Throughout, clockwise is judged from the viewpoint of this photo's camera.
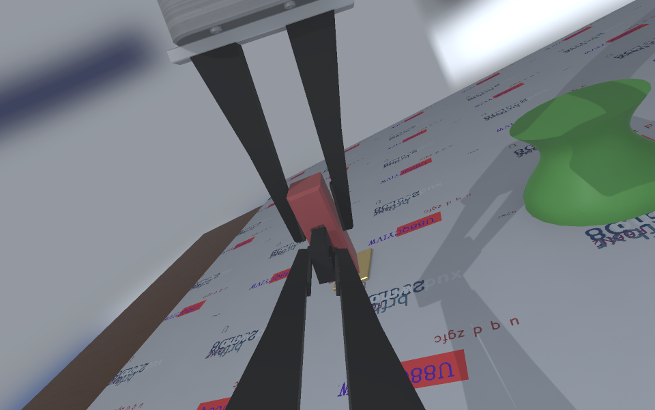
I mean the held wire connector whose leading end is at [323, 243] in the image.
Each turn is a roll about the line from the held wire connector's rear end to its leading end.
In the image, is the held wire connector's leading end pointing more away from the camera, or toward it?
Away
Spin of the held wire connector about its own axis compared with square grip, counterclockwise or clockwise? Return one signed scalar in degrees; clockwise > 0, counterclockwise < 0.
-16
